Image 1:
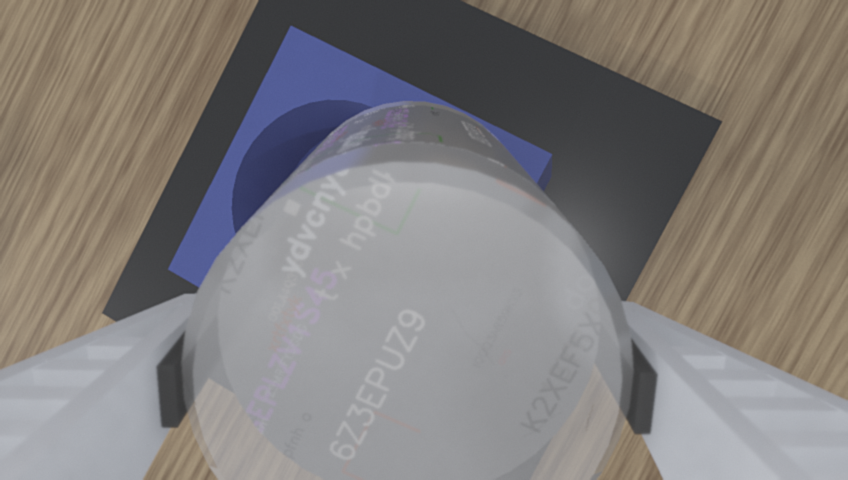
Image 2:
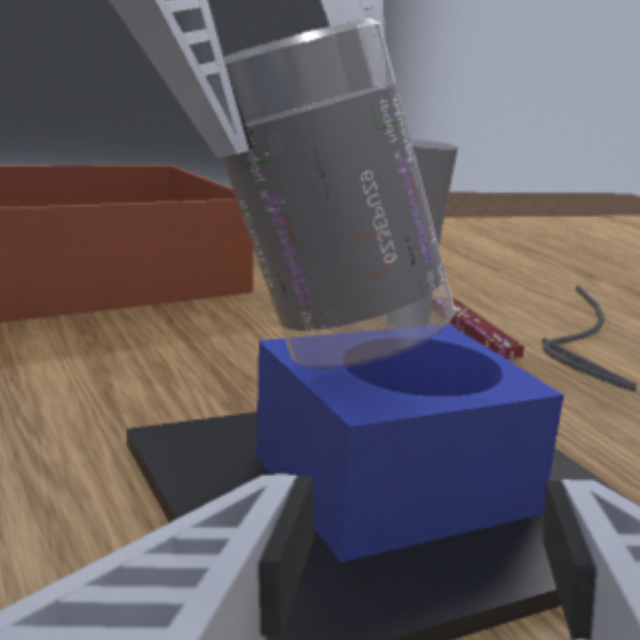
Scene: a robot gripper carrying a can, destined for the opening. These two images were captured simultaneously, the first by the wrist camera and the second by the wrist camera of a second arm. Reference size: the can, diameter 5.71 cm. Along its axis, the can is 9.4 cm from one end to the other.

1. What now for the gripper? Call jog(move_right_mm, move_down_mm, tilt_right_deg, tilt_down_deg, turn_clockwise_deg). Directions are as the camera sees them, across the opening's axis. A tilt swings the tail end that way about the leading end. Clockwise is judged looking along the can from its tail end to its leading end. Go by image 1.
jog(-26.6, -4.6, -10, -18, 0)
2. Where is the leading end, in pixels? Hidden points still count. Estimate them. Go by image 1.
(412, 214)
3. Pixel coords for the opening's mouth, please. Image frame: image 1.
(330, 203)
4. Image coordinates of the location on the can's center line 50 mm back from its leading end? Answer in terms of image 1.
(410, 278)
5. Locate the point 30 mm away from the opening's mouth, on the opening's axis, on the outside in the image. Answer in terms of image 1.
(292, 193)
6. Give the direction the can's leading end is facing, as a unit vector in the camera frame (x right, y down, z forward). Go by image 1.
[-0.02, -0.26, 0.96]
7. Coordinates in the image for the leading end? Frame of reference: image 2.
(374, 336)
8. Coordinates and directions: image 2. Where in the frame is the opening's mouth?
(423, 364)
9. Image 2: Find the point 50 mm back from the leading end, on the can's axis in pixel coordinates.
(330, 189)
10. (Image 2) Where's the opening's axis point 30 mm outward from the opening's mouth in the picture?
(431, 285)
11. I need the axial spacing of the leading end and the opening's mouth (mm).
16.2 mm
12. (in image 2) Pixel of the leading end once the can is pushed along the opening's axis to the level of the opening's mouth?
(371, 380)
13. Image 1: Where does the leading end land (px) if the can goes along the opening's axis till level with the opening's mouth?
(423, 219)
